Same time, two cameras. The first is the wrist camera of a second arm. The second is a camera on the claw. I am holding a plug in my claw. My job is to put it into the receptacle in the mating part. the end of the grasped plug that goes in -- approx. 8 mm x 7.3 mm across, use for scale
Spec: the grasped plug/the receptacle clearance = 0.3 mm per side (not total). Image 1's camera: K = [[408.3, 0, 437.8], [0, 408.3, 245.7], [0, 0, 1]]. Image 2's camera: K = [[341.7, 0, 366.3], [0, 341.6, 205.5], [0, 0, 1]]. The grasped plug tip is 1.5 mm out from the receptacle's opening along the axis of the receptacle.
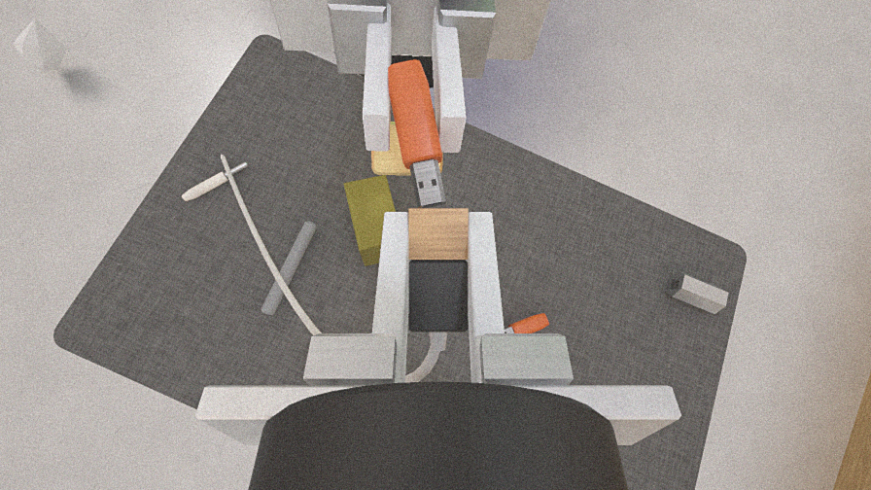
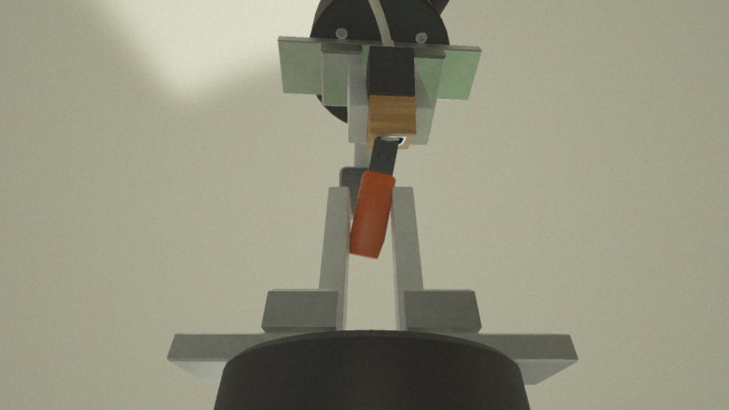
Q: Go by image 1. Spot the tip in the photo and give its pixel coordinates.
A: (432, 205)
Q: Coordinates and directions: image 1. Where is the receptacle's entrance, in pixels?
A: (438, 210)
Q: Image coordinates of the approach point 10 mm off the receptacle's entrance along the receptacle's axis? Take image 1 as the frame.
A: (438, 174)
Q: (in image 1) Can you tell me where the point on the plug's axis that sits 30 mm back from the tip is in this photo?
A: (410, 99)
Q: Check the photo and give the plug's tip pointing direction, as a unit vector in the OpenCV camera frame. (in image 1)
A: [0.20, 0.98, 0.01]
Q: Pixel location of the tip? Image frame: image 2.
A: (385, 144)
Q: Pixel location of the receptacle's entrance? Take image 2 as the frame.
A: (389, 141)
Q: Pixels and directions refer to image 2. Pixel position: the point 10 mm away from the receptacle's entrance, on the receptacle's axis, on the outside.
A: (390, 169)
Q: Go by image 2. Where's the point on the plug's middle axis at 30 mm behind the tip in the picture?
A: (368, 230)
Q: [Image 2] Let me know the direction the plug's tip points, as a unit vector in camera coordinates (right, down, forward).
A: [0.20, -0.96, 0.19]
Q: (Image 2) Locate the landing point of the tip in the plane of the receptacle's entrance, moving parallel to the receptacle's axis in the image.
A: (385, 139)
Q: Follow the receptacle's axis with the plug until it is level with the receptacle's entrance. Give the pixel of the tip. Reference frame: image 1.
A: (432, 211)
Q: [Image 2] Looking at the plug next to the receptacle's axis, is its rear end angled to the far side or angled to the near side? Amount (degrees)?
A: near side, 1°
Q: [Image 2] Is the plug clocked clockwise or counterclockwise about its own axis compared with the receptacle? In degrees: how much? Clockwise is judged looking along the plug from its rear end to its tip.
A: 0°
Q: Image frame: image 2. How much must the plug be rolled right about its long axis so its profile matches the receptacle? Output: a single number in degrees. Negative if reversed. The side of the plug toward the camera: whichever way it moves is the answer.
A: 0
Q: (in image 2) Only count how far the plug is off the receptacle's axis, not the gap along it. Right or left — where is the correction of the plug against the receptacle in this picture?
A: Right
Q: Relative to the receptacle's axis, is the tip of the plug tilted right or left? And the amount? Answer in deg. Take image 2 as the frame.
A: right, 11°
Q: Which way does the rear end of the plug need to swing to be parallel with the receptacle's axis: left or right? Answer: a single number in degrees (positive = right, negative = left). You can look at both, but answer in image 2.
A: 11
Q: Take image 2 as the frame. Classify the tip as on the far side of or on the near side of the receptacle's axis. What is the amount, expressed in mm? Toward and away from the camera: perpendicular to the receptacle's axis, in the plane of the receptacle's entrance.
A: near side, 1.7 mm
